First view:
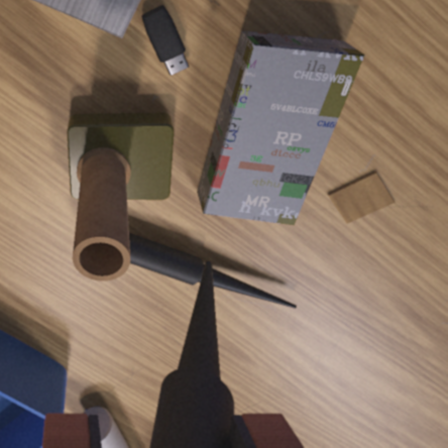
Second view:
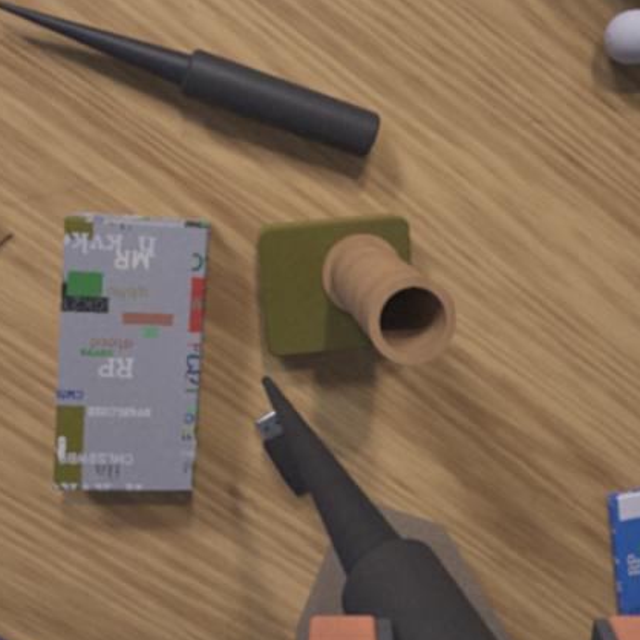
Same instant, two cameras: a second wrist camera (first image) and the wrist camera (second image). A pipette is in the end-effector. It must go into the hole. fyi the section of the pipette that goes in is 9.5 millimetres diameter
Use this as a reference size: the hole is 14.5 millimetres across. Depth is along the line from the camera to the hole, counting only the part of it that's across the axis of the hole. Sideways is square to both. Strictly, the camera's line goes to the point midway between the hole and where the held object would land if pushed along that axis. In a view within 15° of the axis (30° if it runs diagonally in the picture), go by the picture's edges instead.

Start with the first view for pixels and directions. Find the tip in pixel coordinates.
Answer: (208, 264)
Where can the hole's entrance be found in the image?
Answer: (101, 259)
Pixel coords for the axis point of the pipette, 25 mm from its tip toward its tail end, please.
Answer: (204, 313)
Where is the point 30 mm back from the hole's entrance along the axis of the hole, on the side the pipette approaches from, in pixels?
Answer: (99, 335)
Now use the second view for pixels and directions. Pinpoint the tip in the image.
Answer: (265, 380)
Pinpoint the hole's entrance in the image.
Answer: (412, 320)
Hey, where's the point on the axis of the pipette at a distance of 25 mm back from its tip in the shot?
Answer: (311, 455)
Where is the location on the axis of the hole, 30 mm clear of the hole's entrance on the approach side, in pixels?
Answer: (459, 363)
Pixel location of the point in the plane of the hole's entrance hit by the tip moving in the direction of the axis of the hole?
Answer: (263, 367)
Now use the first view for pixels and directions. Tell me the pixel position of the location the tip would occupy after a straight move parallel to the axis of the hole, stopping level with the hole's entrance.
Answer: (204, 246)
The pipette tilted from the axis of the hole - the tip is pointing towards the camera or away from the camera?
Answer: Away
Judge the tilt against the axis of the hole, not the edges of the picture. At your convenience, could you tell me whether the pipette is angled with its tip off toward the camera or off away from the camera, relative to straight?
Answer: Away
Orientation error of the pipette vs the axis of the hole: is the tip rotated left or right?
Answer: Right
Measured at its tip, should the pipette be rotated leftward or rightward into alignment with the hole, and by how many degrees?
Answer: Leftward, 11°
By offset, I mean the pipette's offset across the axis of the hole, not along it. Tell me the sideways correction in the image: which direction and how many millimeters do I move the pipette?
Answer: Left, 33 mm
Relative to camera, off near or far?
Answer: Near
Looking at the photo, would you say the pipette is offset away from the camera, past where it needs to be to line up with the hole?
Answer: No
